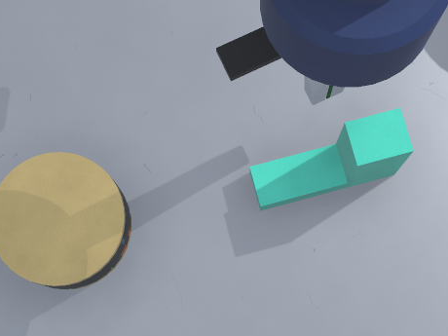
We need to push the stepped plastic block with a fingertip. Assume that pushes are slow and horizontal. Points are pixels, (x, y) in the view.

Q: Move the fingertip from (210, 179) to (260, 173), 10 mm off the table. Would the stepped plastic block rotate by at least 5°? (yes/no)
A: no

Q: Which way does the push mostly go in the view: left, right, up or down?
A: right
